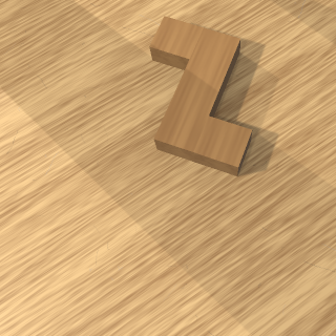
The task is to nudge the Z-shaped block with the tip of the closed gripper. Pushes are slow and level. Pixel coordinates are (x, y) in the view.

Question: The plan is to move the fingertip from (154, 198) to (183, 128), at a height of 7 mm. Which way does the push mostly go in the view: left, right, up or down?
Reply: up

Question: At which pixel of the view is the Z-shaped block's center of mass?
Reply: (199, 93)

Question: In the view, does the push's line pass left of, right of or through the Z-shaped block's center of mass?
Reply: Through it

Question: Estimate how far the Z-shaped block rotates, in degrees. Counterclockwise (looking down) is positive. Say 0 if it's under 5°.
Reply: 0
